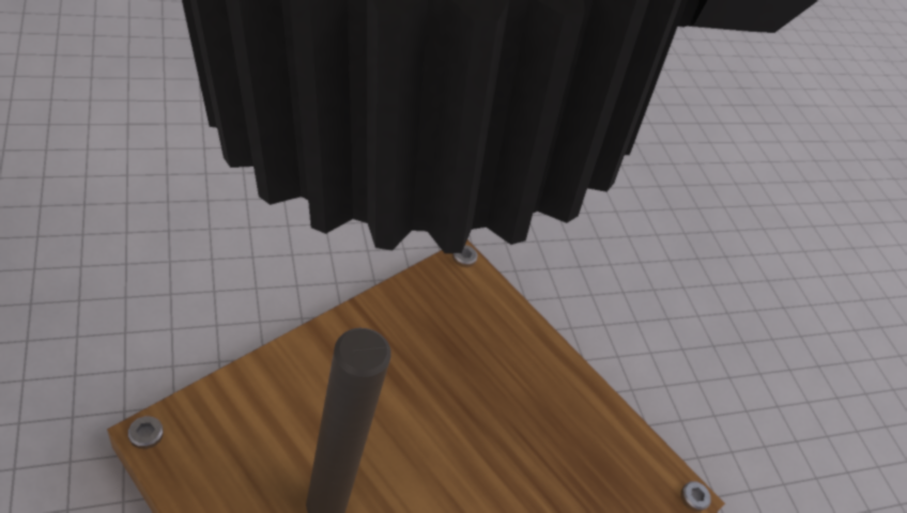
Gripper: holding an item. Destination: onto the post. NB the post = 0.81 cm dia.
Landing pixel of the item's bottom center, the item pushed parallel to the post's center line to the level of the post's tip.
[363, 349]
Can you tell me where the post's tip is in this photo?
[363, 349]
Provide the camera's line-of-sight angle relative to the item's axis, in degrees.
50.8°
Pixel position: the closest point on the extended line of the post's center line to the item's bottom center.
[425, 87]
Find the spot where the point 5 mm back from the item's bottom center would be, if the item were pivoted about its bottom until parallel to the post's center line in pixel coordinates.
[436, 43]
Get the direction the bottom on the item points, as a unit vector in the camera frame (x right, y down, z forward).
[-0.09, 0.62, 0.78]
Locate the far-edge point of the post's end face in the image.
[368, 329]
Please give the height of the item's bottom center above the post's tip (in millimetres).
46.8 mm
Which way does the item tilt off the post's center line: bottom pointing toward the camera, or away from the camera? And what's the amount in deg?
away, 1.9°
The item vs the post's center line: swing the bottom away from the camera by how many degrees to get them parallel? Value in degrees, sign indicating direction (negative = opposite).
-1.9
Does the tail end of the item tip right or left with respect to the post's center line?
left
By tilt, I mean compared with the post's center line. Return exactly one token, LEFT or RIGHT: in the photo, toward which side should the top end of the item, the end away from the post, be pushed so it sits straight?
RIGHT
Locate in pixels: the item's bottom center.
[425, 87]
